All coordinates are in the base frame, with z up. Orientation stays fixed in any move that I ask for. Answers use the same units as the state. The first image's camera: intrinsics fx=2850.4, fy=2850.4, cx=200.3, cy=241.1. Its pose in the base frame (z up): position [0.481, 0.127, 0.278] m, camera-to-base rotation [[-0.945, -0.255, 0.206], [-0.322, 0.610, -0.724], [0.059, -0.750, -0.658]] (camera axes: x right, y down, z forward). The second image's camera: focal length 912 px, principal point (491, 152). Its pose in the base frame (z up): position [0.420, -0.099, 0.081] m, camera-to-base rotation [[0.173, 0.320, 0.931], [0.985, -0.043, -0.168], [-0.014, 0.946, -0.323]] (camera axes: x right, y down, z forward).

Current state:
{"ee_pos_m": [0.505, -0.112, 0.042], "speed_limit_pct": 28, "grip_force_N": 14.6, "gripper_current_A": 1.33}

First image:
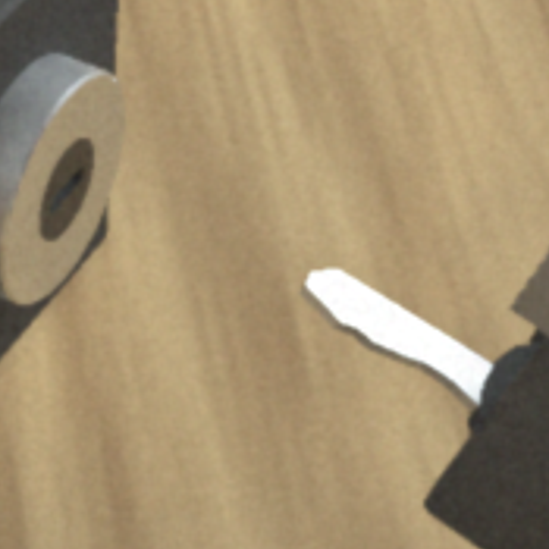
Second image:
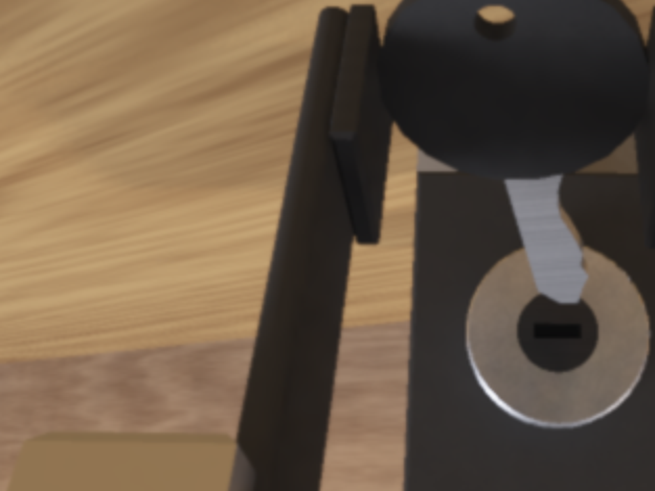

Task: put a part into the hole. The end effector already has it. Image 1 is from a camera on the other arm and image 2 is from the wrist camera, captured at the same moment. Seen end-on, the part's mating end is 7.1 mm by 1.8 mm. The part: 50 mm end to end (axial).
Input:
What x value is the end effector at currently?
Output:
0.505 m
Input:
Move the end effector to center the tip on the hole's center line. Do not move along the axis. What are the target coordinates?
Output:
[0.505, -0.112, 0.042]
